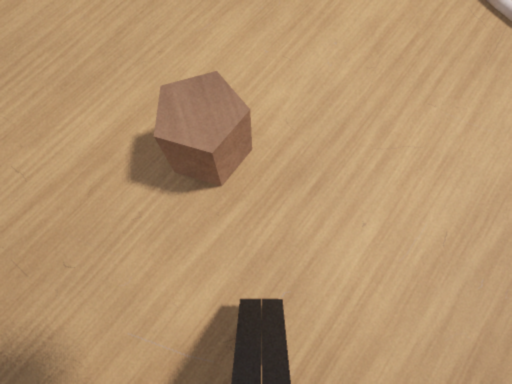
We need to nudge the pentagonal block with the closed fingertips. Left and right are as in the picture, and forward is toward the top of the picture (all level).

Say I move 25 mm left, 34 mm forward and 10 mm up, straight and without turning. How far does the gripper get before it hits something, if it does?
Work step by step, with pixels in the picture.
Path of the gripper's tip: (261, 313) to (195, 217)
Height above the table: 6 mm to 16 mm
Nothing is in the way.
Answer: All the way

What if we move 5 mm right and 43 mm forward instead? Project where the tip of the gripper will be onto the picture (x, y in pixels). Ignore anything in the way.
(273, 204)
